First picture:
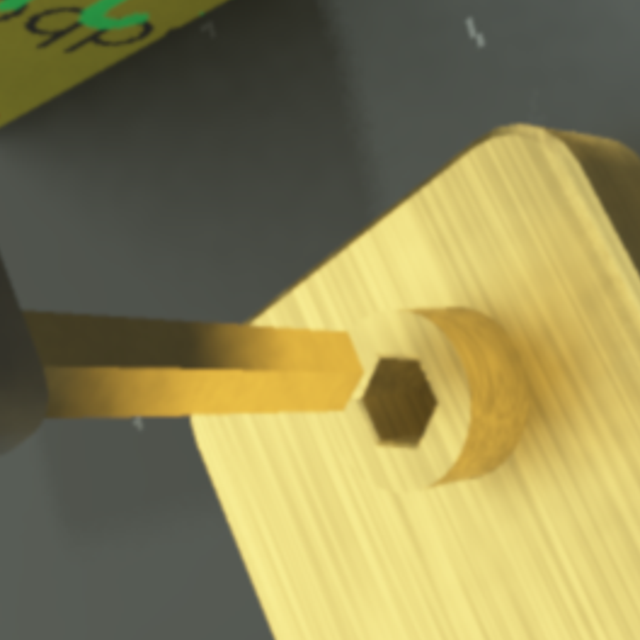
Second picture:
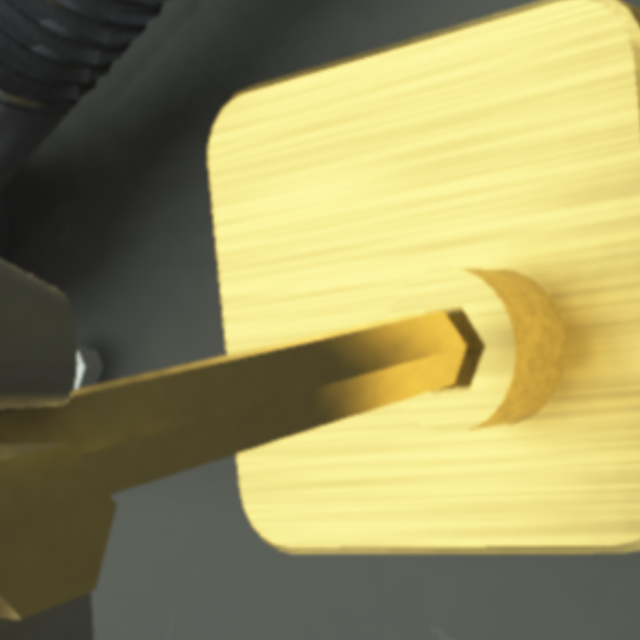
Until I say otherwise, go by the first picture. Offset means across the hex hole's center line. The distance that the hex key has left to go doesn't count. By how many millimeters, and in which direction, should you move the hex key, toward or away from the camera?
1.2 mm toward the camera
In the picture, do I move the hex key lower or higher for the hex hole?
Move it lower in the picture.
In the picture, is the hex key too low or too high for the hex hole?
It's too high in the picture.
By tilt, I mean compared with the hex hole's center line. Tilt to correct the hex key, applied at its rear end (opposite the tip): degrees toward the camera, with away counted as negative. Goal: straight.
-6°
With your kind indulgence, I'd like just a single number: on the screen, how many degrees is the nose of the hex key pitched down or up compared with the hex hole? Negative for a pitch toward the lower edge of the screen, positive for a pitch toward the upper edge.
-4°
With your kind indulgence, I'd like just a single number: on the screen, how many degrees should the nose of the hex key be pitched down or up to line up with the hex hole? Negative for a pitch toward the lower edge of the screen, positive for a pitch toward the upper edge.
+4°
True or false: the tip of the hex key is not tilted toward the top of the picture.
True
